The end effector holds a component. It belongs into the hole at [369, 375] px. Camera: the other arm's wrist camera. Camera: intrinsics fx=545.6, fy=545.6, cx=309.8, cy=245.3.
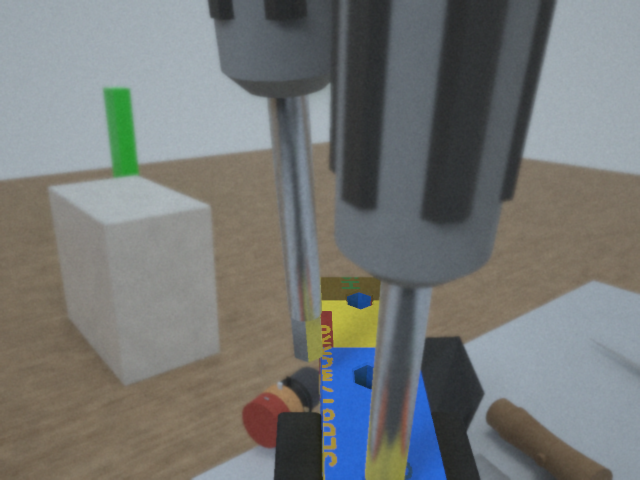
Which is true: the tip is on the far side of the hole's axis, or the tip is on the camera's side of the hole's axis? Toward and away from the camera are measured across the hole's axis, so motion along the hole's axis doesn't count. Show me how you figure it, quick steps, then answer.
Tip at (308, 352), hole at (369, 375)
Gap along the axis ≈ 6.1 mm
Pushed straight in, it lands at (308, 376)
Its miss has a component of 4.4 px towards the camera
Scale that way ≈ 3.81 px/mm
Offset = 4.4 / 3.81 = 1.2 mm
Final answer: Camera's side
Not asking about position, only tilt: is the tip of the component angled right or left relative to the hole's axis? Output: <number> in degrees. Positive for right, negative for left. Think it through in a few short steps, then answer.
Tip at (308, 352)
50 mm back along its center line: (286, 81)
If it were straight, that would be at (308, 81)
The difference has a component of 21.6 px left
At about 7.27 px/mm, that's 21.6 / 7.27 = 3.0 mm
Its back end leans asin(3.0 / 50) = 3° that way, so its tip points right
Final answer: 3
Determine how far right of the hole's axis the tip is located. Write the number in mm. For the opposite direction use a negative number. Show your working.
Tip at (308, 352), hole at (369, 375)
Gap along the axis ≈ 6.1 mm
Pushed straight in, it lands at (308, 376)
Its miss has a component of 60.2 px left
Scale that way ≈ 5.23 px/mm
Offset = 60.2 / 5.23 = 11.5 mm
Final answer: -11.5
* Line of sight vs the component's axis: 47°
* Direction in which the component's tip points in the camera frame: [0.06, 0.85, 0.53]
